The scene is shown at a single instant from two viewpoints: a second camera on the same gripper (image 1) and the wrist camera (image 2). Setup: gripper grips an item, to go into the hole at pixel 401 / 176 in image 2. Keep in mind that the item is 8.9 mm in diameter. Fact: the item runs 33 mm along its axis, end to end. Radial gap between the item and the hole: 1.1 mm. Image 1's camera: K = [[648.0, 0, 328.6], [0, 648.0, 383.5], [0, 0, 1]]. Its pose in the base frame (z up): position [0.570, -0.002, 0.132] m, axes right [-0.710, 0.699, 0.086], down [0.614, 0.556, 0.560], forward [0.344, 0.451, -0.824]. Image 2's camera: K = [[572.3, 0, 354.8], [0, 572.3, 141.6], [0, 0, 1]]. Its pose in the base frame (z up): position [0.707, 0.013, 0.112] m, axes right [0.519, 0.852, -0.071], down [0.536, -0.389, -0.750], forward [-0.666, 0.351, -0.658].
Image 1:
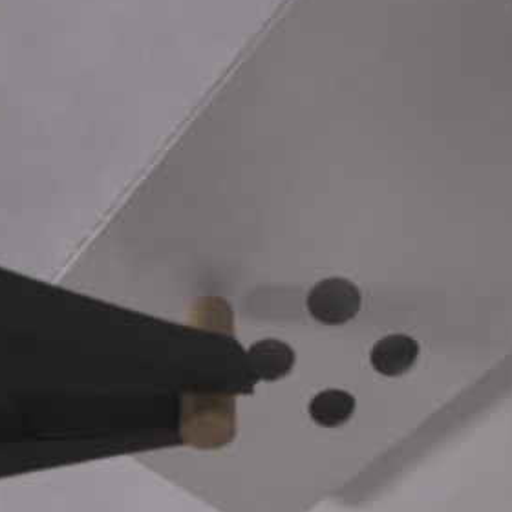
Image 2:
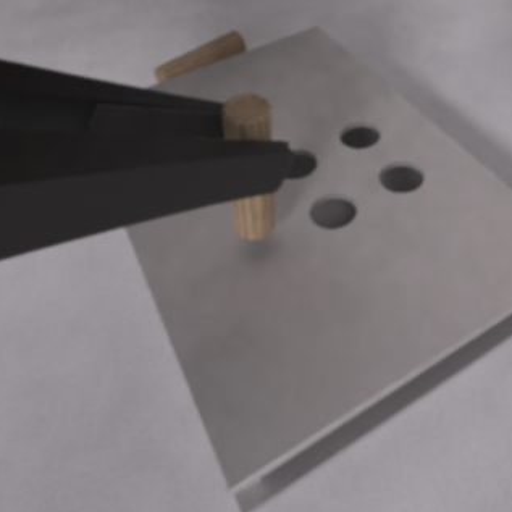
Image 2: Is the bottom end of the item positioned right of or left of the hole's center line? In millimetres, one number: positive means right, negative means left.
-35.0
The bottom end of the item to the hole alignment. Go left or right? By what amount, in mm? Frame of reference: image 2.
35.0 mm right
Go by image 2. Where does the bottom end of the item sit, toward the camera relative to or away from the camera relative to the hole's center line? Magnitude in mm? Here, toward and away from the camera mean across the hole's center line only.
12.8 mm toward
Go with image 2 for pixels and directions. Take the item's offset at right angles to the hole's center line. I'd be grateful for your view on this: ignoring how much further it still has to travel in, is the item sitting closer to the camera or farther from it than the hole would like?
closer
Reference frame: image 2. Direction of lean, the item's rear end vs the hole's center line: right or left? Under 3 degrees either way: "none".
Right
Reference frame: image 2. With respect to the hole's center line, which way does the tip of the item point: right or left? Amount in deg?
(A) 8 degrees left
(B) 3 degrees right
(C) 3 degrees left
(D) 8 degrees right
A
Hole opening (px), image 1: (332, 408)
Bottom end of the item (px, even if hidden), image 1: (211, 313)
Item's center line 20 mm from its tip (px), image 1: (209, 380)
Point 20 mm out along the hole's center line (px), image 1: (341, 466)
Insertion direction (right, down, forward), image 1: [-0.09, -0.56, 0.82]
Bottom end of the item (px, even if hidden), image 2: (255, 225)
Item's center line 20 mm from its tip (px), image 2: (250, 158)
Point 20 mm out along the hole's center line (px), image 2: (400, 112)
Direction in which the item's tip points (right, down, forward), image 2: [-0.07, 0.75, 0.65]
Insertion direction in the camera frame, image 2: [0.07, 0.75, 0.66]
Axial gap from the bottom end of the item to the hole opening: 4.6 mm
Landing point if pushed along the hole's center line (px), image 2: (258, 238)
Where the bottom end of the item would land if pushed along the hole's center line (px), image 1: (212, 302)
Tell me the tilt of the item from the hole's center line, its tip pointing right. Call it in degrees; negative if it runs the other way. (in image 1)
-2
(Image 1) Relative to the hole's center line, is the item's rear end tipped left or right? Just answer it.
Right
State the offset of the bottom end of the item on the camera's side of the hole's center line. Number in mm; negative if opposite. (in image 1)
27.8
